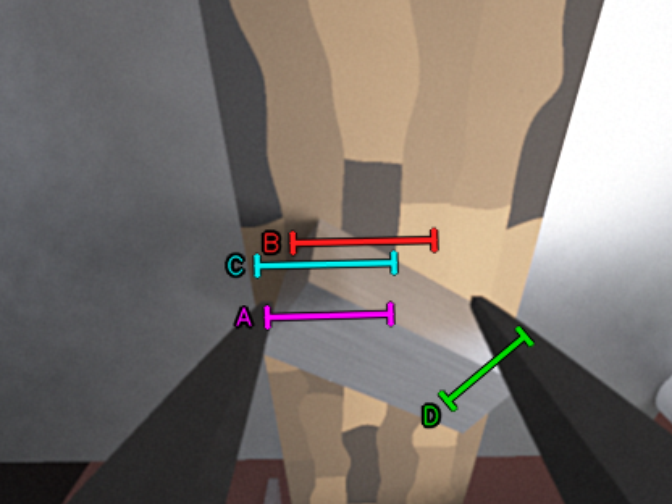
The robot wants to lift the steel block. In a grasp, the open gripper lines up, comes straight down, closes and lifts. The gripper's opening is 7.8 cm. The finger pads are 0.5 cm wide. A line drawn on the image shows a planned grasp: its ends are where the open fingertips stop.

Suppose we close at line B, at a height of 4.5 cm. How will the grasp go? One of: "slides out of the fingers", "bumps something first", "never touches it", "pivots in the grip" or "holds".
slides out of the fingers
